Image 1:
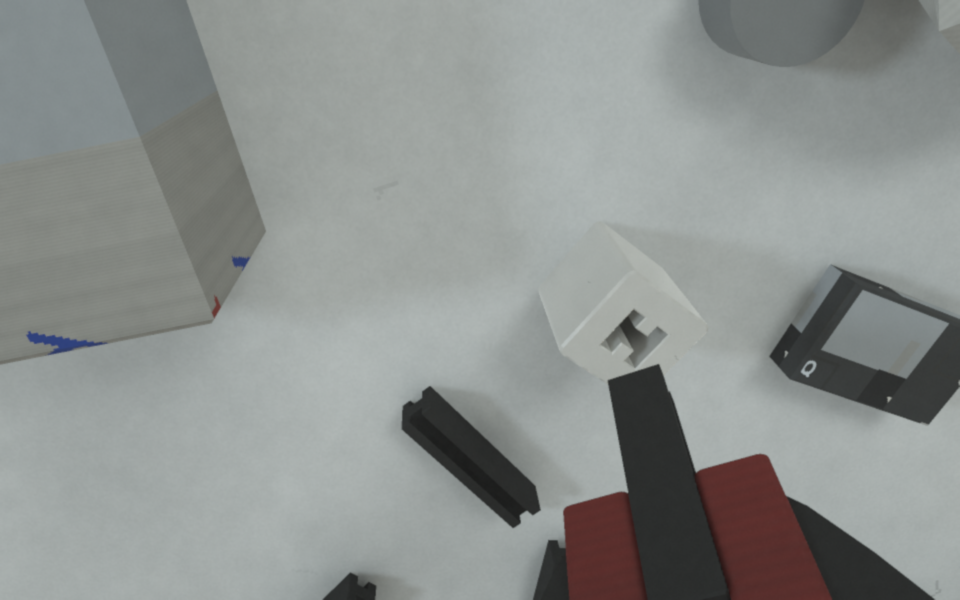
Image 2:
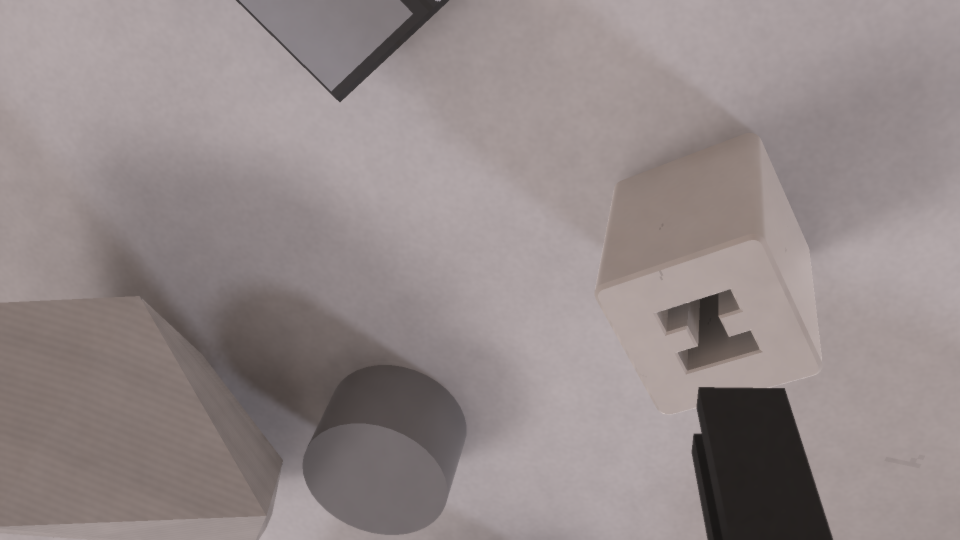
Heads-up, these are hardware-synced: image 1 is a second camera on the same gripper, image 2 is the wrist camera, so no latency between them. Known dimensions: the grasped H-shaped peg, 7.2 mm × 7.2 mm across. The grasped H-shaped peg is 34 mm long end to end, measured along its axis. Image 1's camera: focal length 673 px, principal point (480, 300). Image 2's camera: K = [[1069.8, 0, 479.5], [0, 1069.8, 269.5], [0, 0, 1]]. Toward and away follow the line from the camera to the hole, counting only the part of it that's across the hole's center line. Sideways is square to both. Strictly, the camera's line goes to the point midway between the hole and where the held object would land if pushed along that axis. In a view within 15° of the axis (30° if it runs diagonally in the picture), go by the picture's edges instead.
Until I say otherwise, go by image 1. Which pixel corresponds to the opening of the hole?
(634, 340)

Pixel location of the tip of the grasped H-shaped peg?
(640, 390)

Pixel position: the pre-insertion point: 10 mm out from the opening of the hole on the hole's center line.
(655, 375)

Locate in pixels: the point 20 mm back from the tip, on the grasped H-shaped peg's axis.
(669, 503)

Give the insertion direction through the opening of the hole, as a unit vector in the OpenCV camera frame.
[-0.08, -0.44, 0.89]

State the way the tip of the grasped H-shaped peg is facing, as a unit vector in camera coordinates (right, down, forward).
[0.05, -0.52, 0.85]

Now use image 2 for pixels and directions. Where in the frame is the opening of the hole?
(708, 332)

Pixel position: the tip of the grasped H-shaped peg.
(736, 418)

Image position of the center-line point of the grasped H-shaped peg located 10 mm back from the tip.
(756, 500)

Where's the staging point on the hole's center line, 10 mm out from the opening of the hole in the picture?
(706, 398)

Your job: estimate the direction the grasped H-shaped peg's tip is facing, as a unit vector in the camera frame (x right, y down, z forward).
[0.05, -0.52, 0.85]

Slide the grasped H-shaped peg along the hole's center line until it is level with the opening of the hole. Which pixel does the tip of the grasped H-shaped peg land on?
(736, 337)

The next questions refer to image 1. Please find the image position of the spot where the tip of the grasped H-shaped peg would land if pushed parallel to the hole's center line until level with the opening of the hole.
(618, 345)

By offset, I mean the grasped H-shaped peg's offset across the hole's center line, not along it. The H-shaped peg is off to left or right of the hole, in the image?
Left

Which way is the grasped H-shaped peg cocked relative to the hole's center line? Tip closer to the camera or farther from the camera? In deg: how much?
1 deg closer

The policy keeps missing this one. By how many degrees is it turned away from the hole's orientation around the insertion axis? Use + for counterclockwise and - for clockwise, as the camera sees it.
-28°

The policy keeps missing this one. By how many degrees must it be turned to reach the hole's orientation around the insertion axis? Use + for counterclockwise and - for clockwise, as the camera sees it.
28°
